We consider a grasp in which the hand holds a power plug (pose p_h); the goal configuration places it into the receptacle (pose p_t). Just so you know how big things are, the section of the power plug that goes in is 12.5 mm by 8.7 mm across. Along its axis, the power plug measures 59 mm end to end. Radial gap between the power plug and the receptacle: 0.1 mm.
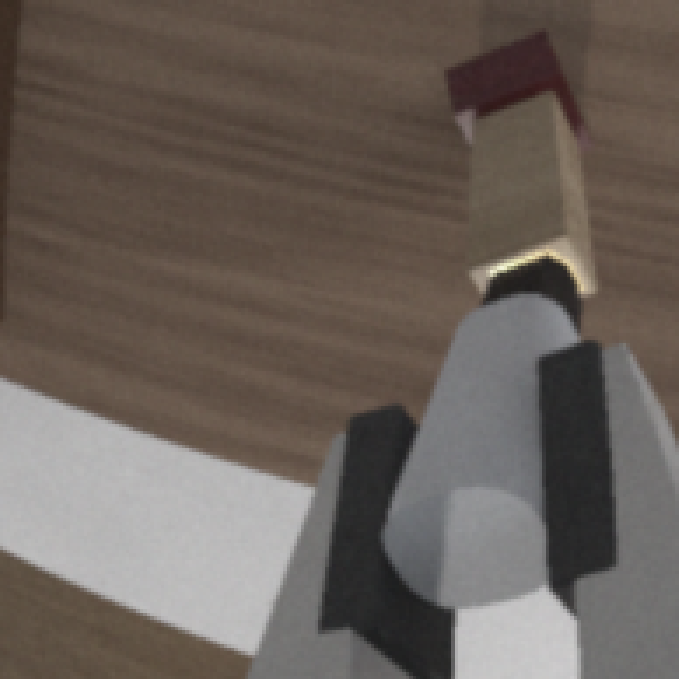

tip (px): (531, 290)
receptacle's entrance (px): (532, 282)
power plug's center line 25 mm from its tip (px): (512, 372)
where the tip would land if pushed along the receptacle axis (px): (529, 255)
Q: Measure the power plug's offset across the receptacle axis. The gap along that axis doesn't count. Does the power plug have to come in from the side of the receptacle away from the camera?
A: No
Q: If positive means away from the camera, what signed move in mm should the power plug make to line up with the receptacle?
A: +5 mm
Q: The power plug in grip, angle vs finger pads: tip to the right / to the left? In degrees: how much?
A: 0.9° left
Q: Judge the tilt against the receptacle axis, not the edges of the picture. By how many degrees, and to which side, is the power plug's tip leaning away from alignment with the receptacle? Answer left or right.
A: 6.0 degrees, right
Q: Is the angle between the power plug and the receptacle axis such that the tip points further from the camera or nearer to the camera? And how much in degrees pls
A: 17.0° further
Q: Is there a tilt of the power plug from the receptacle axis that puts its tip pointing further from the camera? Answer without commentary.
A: yes
